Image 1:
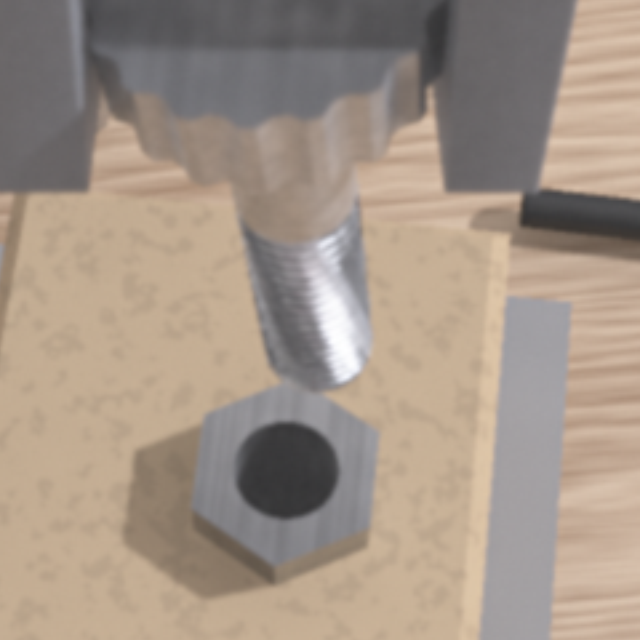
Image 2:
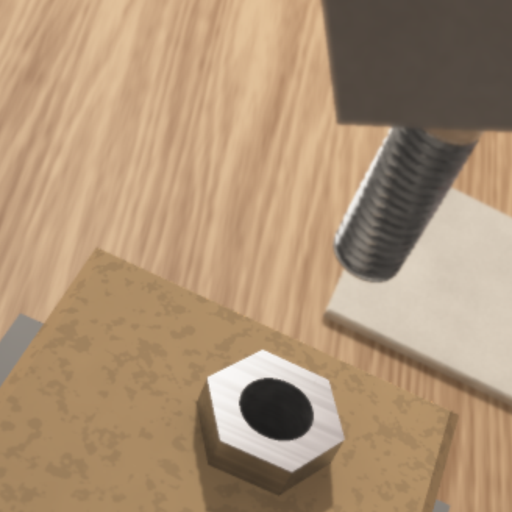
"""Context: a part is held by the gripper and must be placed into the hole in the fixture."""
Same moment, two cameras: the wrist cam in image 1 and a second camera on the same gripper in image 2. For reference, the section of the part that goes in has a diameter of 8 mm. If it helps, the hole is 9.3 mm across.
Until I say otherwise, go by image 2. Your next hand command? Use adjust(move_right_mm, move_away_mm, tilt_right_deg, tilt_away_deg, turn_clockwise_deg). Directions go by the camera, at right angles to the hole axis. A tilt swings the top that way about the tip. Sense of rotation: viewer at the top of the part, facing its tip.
adjust(-0.8, -2.3, -1, 5, 0)
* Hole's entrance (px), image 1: [286, 469]
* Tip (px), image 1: [319, 346]
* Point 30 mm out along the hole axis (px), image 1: [290, 308]
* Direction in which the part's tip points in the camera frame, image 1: [0.09, 0.33, 0.94]
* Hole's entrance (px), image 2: [276, 408]
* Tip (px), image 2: [366, 254]
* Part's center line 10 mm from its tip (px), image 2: [400, 194]
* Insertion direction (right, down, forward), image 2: [-0.42, 0.61, 0.67]
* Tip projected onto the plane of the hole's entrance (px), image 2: [289, 399]
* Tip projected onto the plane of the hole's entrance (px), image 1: [310, 482]

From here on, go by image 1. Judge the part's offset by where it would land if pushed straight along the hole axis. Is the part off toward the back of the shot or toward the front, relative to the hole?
Toward the front
